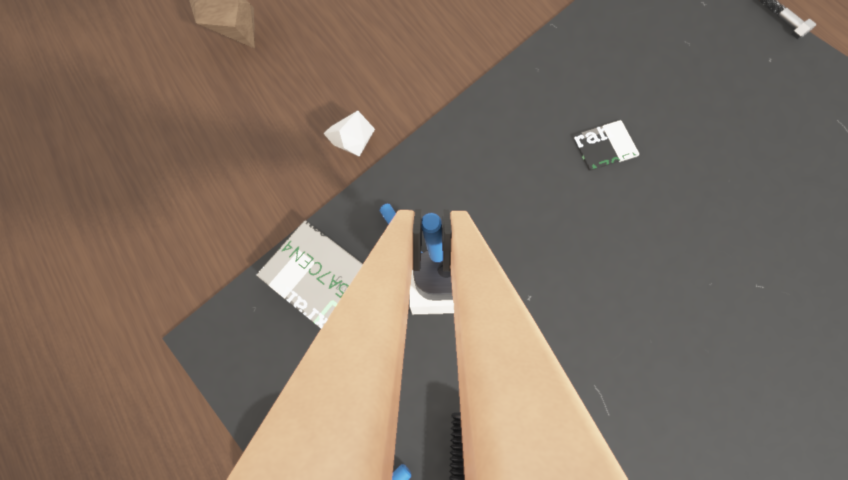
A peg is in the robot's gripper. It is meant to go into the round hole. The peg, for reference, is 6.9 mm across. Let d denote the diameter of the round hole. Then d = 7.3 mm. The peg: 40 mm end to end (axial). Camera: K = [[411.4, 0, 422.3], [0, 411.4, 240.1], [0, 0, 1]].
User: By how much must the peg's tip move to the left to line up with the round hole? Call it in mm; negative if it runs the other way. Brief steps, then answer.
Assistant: Tip at (437, 254), round hole at (446, 269)
Gap along the axis ≈ 7.3 mm
Pushed straight in, it lands at (437, 258)
Its miss has a component of 8.6 px to the left
Scale that way ≈ 2.32 px/mm
Offset = 8.6 / 2.32 = 3.7 mm
=> -3.7
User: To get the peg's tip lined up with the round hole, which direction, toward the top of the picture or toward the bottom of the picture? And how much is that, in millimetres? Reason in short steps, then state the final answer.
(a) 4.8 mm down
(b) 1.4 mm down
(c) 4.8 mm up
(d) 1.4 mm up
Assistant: Tip at (437, 254), round hole at (446, 269)
Gap along the axis ≈ 7.3 mm
Pushed straight in, it lands at (437, 258)
Its miss has a component of 10.7 px toward the top of the picture
Scale that way ≈ 2.25 px/mm
Offset = 10.7 / 2.25 = 4.8 mm
=> a
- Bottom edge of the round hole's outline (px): (446, 277)
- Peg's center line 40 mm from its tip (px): (430, 222)
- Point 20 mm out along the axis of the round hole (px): (447, 257)
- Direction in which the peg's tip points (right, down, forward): [0.09, 0.29, 0.95]
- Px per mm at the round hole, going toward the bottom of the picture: 2.3
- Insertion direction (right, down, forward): [0.02, 0.29, 0.96]
